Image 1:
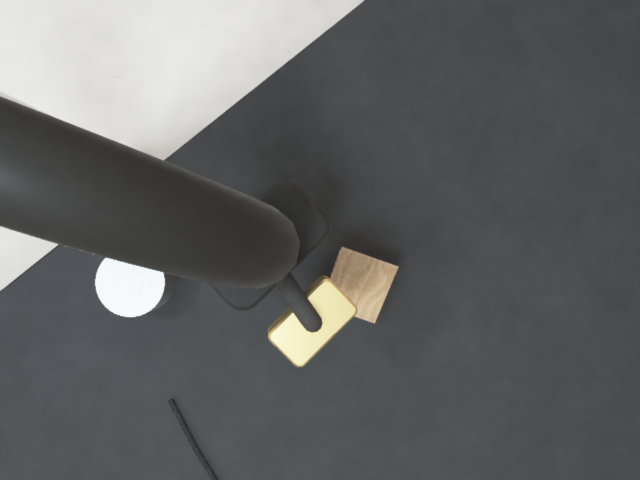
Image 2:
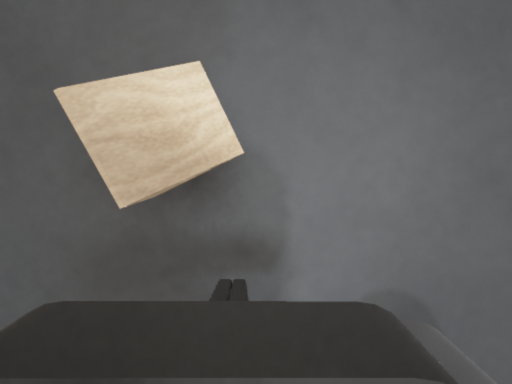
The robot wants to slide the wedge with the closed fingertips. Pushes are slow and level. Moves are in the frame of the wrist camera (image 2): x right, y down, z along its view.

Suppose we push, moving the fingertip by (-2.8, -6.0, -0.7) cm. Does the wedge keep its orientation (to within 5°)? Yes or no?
Yes

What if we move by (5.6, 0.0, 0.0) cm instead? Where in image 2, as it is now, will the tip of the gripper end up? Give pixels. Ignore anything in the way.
(346, 290)

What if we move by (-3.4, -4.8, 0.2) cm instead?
(164, 191)

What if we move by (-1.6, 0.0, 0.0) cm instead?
(200, 290)

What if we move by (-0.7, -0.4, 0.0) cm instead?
(218, 282)

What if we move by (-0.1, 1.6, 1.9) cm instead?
(234, 305)
